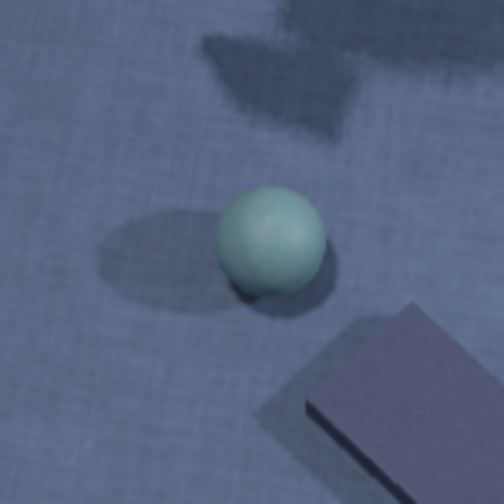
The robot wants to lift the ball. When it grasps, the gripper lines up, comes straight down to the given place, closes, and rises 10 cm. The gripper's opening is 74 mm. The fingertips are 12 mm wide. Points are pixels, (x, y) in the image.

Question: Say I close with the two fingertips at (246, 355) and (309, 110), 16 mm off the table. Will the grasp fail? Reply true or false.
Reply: false
